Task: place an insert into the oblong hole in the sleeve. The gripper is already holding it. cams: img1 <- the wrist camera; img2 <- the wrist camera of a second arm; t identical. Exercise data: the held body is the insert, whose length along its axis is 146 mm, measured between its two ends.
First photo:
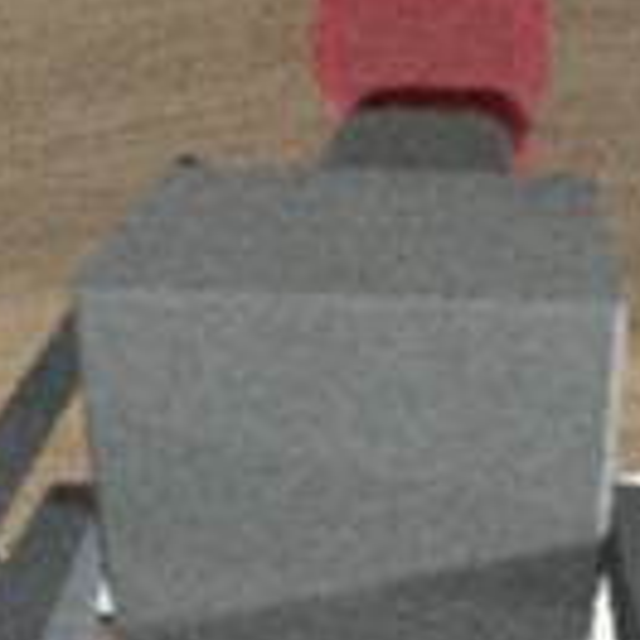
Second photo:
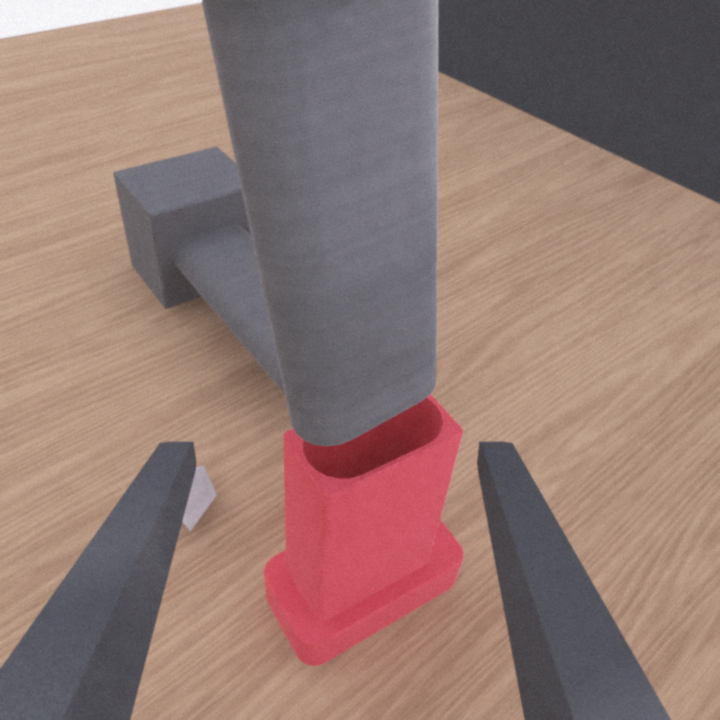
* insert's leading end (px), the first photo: (420, 155)
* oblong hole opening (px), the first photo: (437, 129)
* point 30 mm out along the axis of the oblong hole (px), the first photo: (446, 180)
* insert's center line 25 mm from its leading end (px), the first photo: (413, 191)
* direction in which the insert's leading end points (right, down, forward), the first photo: [0.07, -0.41, 0.91]
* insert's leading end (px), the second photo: (364, 396)
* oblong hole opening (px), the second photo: (374, 431)
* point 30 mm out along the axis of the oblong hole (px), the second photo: (384, 350)
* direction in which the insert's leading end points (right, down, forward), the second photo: [0.07, 0.73, 0.68]
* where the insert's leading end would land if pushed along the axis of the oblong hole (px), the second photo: (360, 438)
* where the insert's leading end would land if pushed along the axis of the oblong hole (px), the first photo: (416, 129)
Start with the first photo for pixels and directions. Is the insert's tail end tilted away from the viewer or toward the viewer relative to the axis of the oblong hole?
toward
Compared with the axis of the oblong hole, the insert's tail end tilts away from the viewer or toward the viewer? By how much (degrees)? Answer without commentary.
toward, 6°
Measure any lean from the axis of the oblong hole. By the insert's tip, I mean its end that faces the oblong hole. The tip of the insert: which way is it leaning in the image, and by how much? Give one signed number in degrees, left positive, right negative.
-5°
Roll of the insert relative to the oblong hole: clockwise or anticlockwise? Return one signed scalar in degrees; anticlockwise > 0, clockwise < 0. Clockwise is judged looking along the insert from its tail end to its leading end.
2
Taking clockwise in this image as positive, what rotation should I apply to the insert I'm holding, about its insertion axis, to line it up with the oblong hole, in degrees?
+2°
